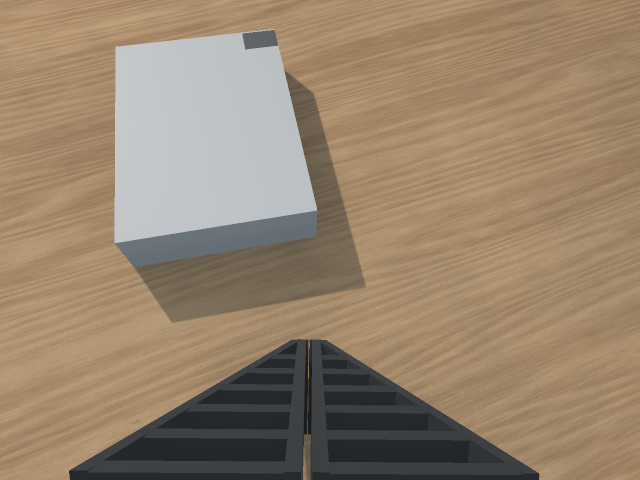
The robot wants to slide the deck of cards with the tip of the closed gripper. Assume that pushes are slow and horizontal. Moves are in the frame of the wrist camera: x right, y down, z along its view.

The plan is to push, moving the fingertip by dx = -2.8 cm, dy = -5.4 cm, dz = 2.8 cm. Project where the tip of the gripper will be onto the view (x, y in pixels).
[228, 174]

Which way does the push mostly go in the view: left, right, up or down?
up

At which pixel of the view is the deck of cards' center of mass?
[210, 136]

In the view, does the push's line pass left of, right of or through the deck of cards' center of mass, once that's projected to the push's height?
Through it

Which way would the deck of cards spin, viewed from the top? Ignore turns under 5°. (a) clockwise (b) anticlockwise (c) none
c

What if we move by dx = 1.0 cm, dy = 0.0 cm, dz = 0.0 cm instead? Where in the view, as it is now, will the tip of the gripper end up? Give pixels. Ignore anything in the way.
[342, 354]
